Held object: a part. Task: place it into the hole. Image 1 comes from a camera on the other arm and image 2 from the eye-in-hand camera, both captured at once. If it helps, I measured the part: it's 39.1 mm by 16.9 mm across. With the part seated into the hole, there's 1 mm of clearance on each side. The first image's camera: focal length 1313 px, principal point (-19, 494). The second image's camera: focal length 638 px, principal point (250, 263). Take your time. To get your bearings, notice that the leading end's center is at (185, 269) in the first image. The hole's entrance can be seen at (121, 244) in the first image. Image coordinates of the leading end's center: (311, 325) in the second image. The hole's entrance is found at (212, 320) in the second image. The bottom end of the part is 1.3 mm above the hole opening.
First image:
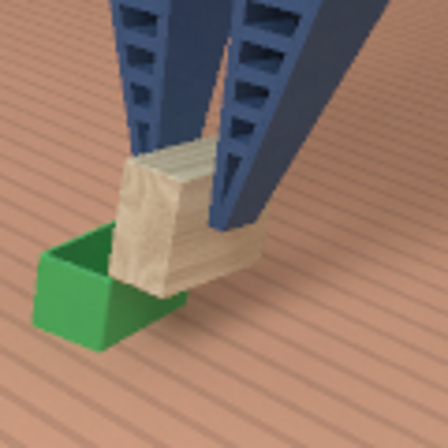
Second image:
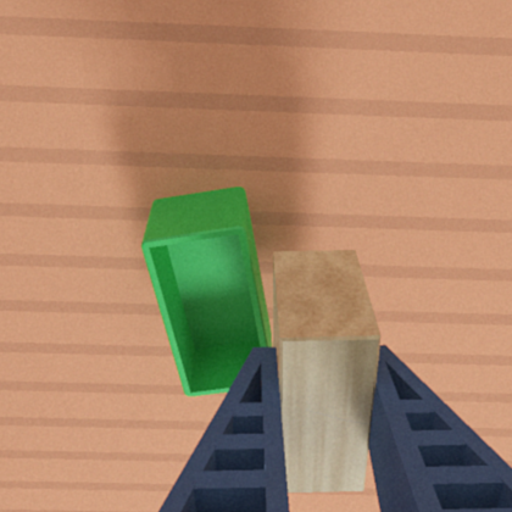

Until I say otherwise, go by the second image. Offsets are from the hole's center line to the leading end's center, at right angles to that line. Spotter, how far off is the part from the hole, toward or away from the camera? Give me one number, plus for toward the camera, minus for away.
-1.7 mm
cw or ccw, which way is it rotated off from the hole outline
cw
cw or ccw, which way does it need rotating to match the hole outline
ccw
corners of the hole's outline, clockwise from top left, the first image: (45, 253), (133, 214), (192, 234), (108, 277)
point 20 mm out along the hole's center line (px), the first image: (132, 169)
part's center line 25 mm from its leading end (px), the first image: (202, 171)
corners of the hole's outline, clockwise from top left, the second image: (148, 247), (238, 234), (267, 383), (190, 393)
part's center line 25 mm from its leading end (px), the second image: (323, 406)
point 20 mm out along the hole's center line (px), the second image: (208, 381)
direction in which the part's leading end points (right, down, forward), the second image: [-0.01, -0.53, 0.85]
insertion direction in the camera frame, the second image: [-0.01, -0.53, 0.85]
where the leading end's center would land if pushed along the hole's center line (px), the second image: (310, 321)
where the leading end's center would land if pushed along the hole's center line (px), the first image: (184, 274)
